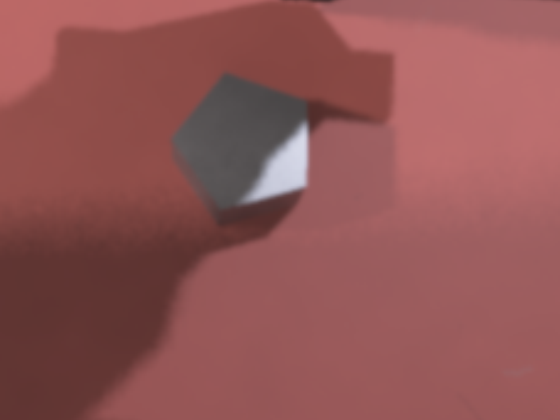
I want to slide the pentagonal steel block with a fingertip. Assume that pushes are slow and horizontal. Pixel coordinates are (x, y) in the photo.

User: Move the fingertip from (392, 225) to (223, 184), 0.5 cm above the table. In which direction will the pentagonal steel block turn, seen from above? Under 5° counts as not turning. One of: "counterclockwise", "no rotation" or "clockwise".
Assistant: clockwise
